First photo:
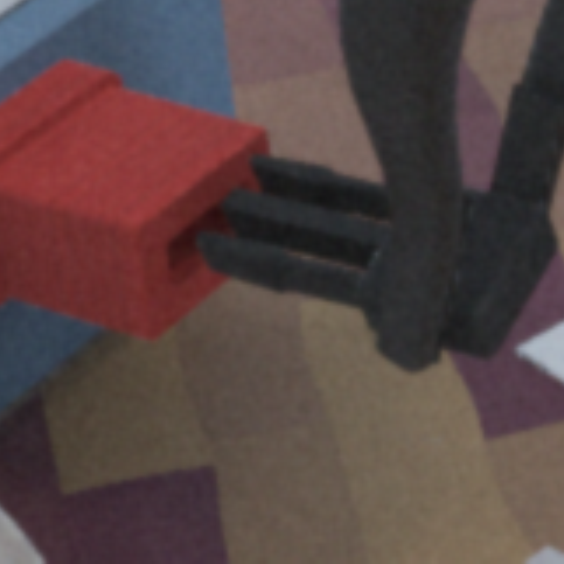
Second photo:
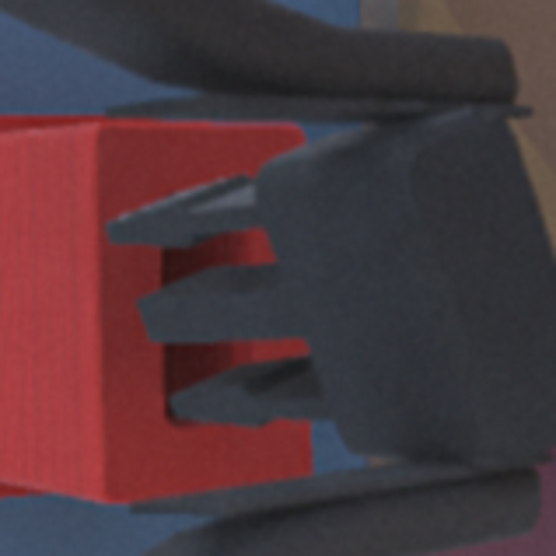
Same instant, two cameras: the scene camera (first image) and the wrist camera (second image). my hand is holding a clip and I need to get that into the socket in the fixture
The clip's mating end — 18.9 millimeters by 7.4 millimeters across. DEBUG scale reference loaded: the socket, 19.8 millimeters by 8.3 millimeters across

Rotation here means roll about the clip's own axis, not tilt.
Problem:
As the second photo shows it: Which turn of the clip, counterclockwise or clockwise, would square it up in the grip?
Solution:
Clockwise
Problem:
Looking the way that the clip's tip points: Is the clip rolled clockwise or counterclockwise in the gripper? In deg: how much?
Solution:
Counterclockwise, 19 deg
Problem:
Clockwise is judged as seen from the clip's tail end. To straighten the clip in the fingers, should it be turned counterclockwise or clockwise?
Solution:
Clockwise
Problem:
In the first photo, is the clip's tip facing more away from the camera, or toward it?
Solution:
Away
